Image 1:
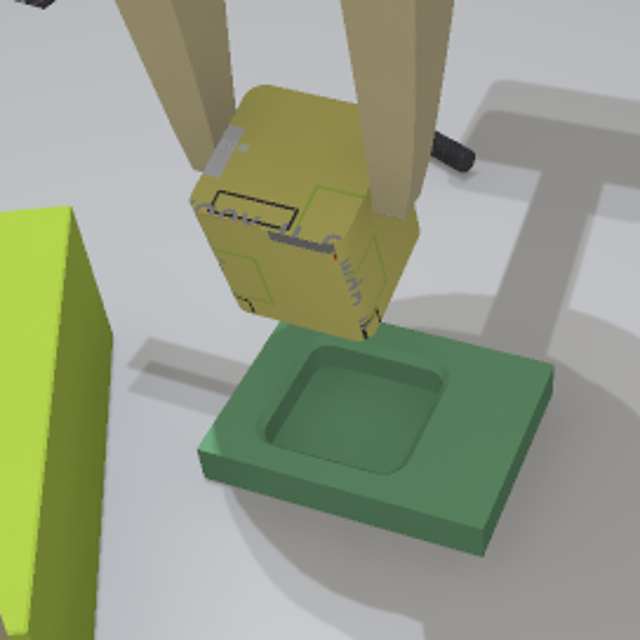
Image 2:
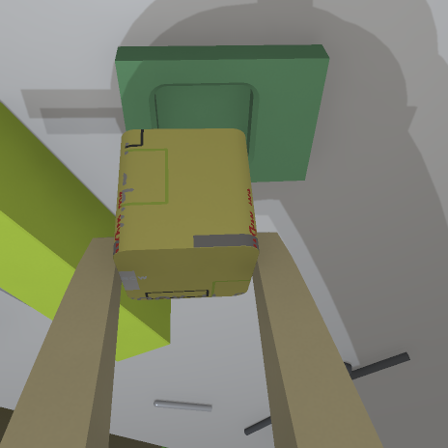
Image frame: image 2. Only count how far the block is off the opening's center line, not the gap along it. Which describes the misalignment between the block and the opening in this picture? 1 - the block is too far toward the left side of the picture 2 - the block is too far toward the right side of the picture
1

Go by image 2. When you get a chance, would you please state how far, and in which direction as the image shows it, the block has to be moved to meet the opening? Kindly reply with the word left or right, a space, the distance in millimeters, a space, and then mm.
right 7.8 mm

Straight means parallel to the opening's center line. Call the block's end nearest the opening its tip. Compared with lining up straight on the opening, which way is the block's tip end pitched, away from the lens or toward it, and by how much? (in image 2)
Toward the lens, 15°

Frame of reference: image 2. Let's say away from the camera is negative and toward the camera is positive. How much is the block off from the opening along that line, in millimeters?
+10.6 mm

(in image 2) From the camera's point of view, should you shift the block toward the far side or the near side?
The far side
